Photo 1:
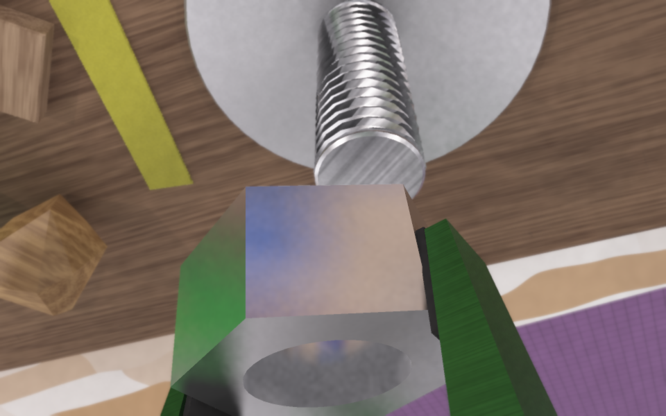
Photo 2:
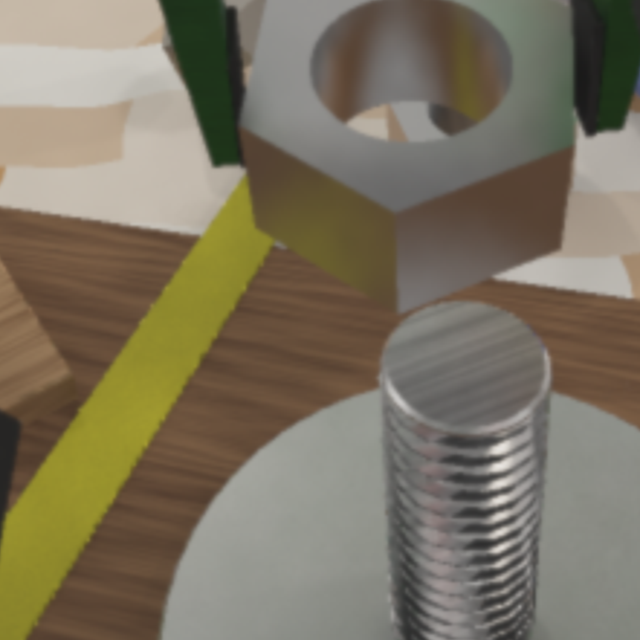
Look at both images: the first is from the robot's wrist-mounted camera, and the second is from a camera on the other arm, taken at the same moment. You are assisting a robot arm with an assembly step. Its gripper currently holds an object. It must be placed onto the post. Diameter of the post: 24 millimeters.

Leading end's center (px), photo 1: (316, 259)
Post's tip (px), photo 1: (370, 178)
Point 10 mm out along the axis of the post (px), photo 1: (372, 211)
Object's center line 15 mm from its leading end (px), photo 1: (324, 342)
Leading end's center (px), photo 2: (412, 170)
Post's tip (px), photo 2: (465, 361)
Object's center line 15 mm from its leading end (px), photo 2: (411, 94)
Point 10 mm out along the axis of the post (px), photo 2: (465, 310)
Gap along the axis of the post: 26.4 mm
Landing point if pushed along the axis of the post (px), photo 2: (414, 309)
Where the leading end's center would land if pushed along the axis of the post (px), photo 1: (318, 161)
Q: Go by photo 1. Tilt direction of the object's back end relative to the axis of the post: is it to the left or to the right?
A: Right
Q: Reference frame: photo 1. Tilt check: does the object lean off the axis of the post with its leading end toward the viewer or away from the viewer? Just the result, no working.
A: Toward
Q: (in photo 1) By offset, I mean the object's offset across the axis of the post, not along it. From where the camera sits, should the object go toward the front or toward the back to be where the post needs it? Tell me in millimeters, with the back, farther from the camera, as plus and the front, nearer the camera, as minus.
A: +5.1 mm
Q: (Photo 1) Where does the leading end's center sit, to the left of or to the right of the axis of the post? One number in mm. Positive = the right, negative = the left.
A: -10.3
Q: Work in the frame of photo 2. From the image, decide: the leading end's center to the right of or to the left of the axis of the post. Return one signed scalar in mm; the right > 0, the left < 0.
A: -7.0
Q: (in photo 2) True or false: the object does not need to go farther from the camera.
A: True
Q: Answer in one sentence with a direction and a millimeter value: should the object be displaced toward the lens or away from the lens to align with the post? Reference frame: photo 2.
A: It should be displaced 9.2 mm toward the lens.
